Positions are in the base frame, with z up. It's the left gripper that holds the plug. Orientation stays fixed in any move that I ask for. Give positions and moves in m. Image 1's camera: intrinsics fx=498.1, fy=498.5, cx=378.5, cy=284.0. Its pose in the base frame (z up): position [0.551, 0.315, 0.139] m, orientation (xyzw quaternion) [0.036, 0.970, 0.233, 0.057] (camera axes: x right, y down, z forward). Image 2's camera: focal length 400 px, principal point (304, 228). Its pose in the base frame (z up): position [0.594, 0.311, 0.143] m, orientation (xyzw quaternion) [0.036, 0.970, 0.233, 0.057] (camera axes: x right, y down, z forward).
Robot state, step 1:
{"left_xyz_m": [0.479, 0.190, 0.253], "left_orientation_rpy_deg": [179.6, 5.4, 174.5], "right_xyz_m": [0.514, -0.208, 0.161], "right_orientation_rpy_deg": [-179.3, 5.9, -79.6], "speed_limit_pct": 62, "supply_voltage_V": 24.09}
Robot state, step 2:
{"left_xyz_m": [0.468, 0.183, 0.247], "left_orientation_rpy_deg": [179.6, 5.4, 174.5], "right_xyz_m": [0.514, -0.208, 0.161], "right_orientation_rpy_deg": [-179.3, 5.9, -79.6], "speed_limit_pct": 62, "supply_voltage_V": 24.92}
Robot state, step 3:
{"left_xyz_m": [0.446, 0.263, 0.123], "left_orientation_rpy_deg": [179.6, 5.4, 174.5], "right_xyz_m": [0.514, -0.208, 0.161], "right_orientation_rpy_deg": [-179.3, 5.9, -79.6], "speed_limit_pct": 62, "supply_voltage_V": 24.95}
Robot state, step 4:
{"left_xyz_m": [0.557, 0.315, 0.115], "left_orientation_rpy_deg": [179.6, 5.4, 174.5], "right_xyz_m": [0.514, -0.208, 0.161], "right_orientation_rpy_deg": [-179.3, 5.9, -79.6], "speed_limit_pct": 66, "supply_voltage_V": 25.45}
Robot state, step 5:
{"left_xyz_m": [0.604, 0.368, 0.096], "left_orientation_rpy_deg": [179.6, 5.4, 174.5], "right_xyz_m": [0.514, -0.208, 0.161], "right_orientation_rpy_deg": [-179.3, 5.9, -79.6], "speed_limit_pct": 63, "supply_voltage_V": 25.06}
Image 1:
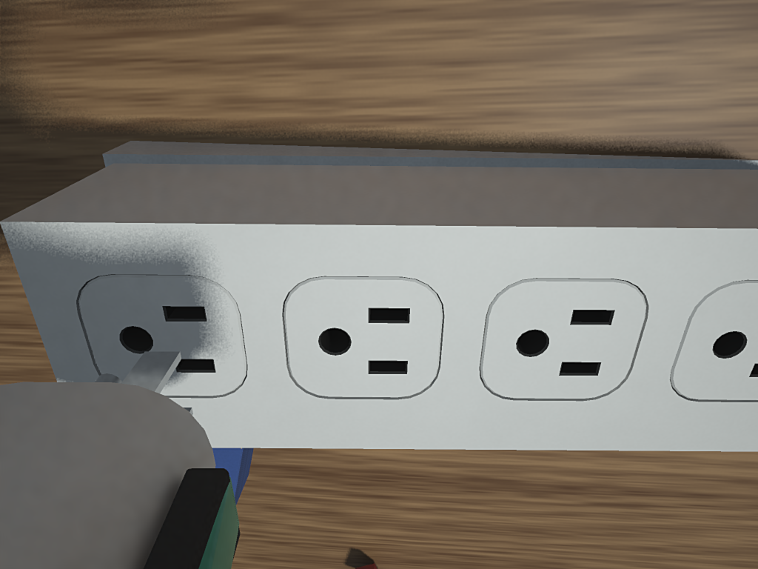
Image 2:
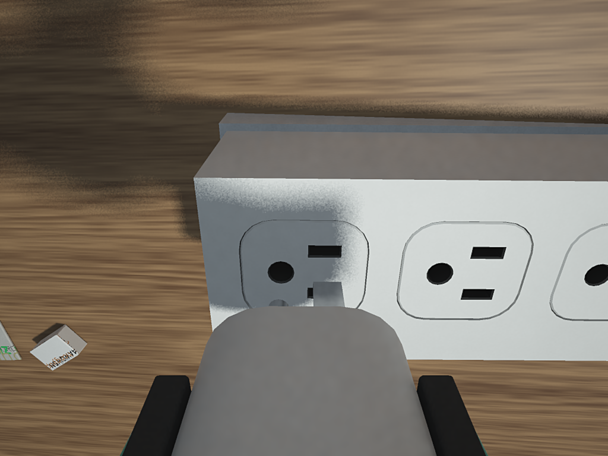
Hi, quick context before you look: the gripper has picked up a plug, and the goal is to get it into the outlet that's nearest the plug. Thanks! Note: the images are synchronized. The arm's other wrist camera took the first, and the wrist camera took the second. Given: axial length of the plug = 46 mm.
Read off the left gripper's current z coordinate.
0.096 m
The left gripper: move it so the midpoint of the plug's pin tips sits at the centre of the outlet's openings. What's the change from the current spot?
[0.001, -0.002, -0.012]
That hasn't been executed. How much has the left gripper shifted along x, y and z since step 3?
[0.158, 0.105, -0.027]
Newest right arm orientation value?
[-179.3, 5.9, -79.6]
